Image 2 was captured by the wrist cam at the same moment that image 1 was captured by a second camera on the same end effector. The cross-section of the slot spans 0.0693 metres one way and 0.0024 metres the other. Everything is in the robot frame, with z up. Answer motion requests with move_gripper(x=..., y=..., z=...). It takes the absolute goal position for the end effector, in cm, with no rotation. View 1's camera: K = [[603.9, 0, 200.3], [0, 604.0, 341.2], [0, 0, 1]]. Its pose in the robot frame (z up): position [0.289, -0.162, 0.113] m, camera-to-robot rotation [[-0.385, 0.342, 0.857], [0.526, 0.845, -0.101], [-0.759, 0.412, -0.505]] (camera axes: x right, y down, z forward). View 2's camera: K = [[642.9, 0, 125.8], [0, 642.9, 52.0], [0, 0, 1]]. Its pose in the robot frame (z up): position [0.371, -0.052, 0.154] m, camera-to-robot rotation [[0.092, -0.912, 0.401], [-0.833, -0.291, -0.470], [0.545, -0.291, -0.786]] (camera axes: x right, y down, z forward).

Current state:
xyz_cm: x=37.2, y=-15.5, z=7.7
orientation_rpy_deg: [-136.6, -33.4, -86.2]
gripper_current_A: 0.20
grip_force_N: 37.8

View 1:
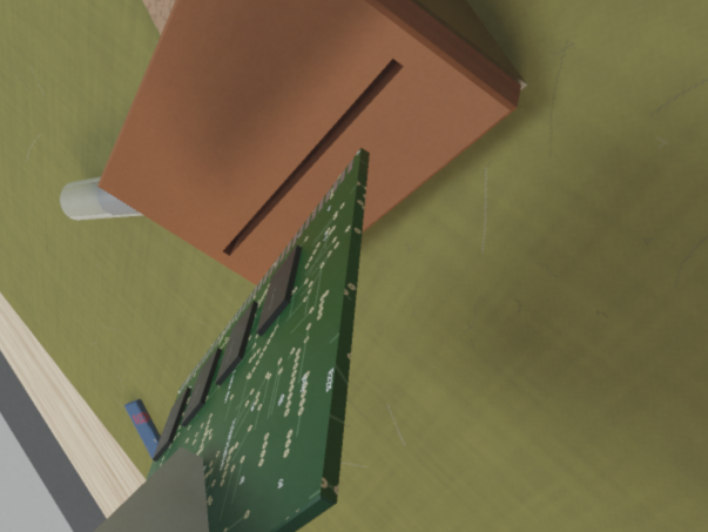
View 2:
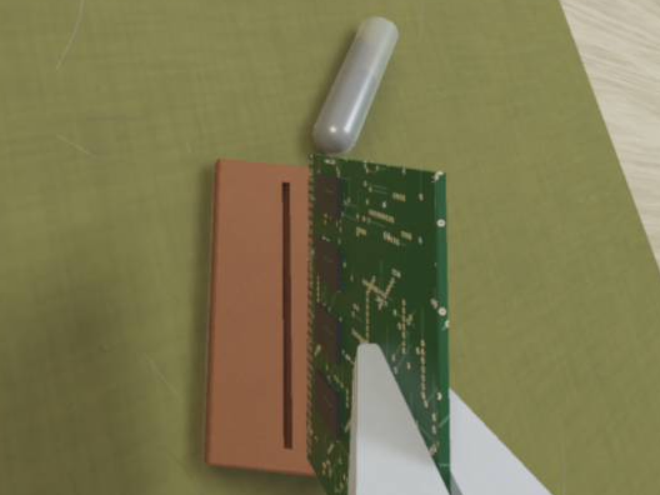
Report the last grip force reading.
37.8 N
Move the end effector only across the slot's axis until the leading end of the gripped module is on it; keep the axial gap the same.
move_gripper(x=37.2, y=-15.7, z=7.8)
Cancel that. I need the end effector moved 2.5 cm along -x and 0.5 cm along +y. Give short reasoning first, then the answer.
Now at x=37.2, y=-15.5, z=7.7
Move by x=-2.5, y=0.5, z=0.0
x: 37.2 - 2.5 = 34.7
y: -15.5 + 0.5 = -15.0
z: 7.7 + 0.0 = 7.7
So: move_gripper(x=34.7, y=-15.0, z=7.7)
